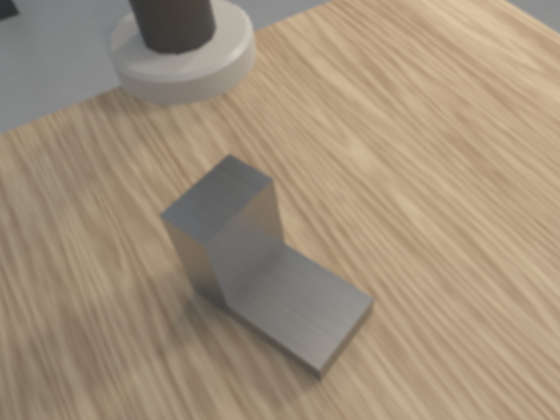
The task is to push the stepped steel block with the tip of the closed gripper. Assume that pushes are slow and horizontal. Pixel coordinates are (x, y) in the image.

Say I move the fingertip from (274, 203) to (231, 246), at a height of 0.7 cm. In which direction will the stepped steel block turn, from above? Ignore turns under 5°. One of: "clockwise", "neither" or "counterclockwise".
counterclockwise
